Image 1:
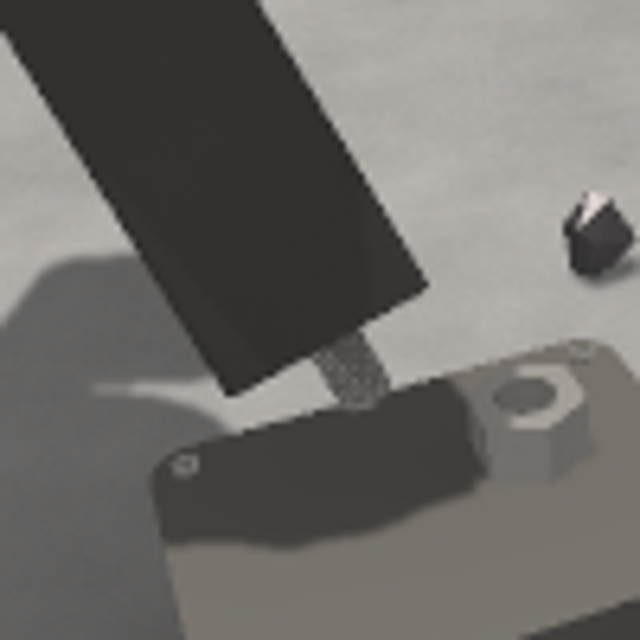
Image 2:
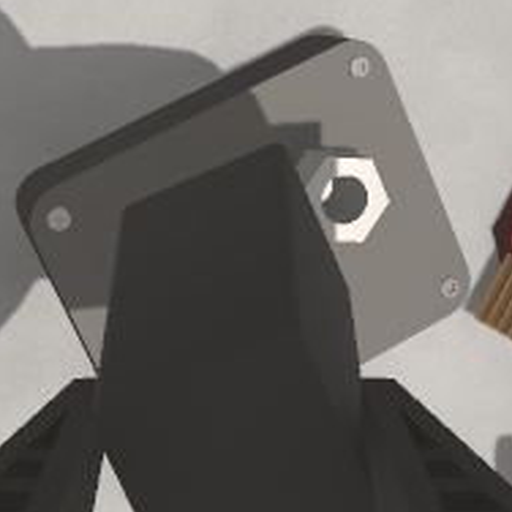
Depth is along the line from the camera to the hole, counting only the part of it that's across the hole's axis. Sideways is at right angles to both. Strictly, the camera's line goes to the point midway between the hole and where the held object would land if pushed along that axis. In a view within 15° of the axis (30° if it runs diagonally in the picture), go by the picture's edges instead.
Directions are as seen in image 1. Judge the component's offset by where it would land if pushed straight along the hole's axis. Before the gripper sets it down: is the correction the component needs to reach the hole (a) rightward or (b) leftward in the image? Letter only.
a

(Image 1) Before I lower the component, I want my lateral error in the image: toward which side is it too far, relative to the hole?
The left.

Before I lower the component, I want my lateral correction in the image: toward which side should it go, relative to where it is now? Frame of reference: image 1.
The right.

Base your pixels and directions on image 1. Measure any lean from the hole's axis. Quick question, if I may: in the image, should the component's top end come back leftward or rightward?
It should come back 17° rightward.
